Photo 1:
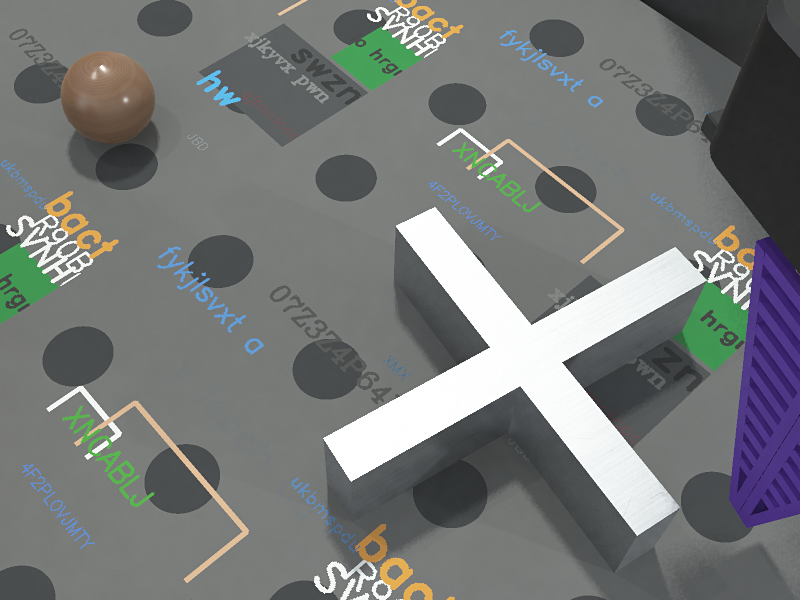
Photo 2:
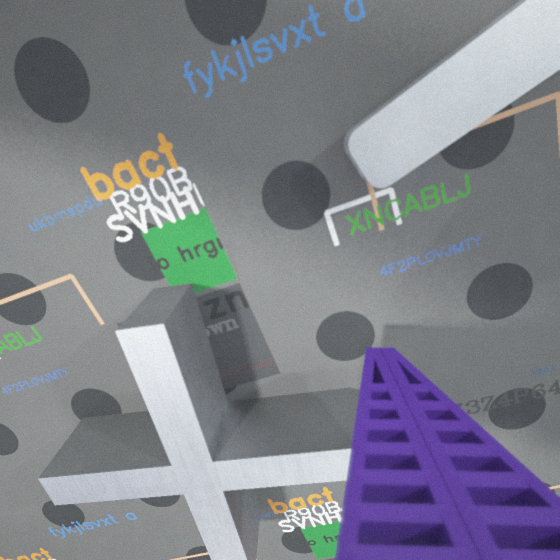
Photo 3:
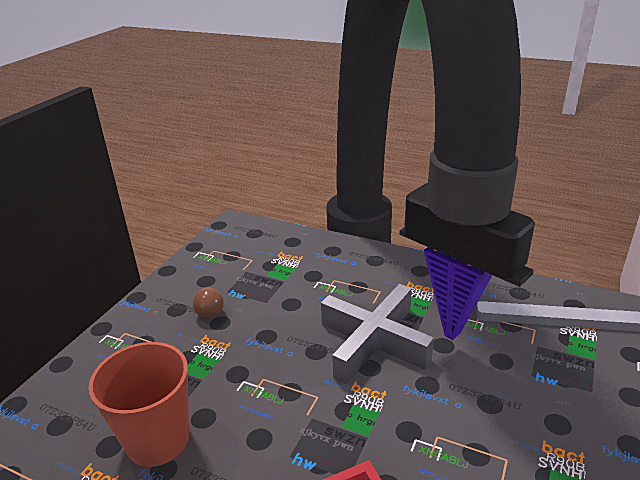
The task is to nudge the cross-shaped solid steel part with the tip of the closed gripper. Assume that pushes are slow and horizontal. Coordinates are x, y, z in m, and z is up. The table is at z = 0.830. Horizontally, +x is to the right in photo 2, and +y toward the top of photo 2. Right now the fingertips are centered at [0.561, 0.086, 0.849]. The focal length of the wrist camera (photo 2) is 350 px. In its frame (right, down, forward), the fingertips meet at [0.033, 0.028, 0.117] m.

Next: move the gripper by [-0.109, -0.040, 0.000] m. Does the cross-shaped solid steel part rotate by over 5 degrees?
Yes
